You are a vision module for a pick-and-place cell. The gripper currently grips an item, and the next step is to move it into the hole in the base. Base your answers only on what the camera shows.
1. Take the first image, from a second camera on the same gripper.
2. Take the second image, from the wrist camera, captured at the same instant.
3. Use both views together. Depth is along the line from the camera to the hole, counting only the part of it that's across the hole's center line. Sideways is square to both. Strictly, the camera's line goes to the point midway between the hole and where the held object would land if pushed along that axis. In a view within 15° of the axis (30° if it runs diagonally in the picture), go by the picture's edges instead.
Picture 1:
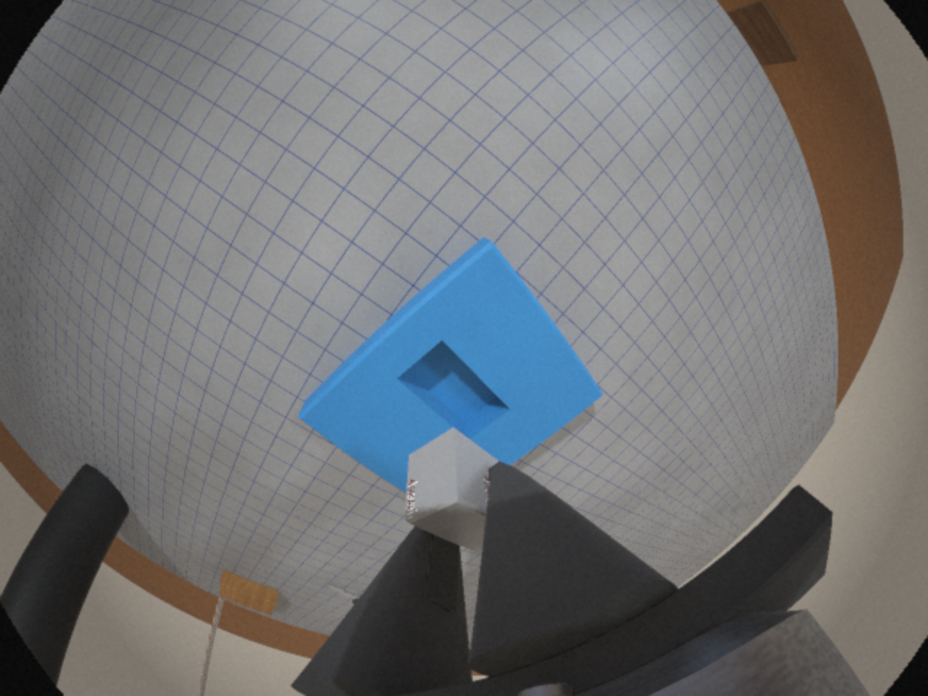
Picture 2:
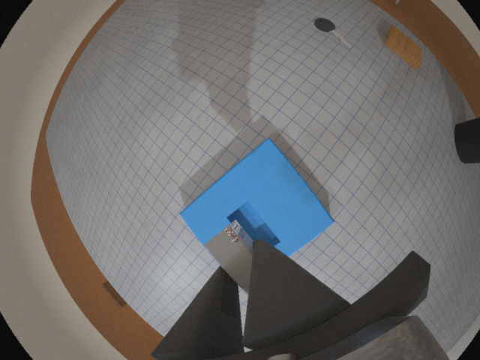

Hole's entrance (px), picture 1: (456, 395)
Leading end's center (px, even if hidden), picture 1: (474, 469)
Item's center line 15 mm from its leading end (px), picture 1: (479, 518)
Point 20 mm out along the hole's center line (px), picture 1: (464, 429)
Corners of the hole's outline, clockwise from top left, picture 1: (396, 378), (442, 340), (510, 409), (468, 440)
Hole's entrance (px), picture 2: (253, 230)
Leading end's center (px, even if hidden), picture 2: (244, 251)
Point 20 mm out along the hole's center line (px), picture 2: (249, 239)
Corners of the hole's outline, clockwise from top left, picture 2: (226, 217), (247, 200), (280, 241), (258, 256)
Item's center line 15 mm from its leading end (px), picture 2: (242, 261)
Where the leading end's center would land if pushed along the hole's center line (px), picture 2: (253, 230)
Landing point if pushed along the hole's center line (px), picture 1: (455, 394)

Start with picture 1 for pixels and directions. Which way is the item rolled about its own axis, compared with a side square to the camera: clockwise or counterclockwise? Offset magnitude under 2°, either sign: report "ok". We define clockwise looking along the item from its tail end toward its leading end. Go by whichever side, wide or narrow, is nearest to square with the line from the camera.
Counterclockwise

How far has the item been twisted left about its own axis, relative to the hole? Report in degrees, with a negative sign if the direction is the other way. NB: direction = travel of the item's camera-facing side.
+1

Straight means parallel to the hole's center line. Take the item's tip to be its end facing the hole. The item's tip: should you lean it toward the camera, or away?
away

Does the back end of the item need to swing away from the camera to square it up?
No

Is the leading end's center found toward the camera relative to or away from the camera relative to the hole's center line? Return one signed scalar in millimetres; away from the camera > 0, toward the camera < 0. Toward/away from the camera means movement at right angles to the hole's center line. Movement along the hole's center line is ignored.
-0.2

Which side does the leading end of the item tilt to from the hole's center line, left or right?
Right

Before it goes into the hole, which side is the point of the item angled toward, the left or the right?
It's angled toward the right.
